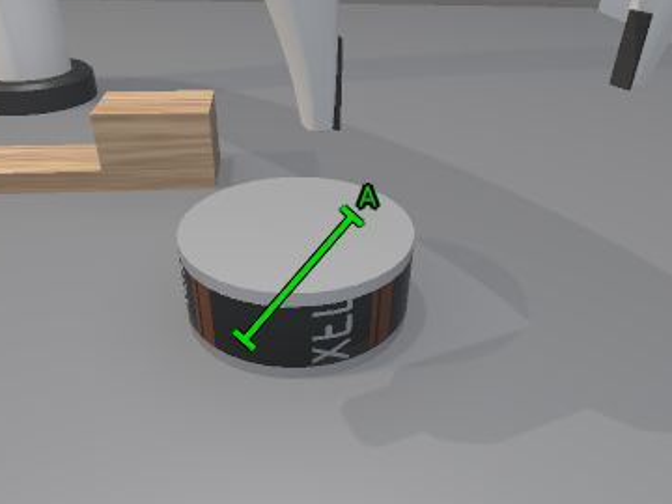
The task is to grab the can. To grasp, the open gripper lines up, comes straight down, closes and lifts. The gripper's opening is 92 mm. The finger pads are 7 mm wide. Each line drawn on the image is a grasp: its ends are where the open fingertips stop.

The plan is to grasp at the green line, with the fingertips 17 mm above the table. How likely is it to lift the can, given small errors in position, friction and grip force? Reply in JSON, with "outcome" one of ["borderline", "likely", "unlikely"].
{"outcome": "likely"}
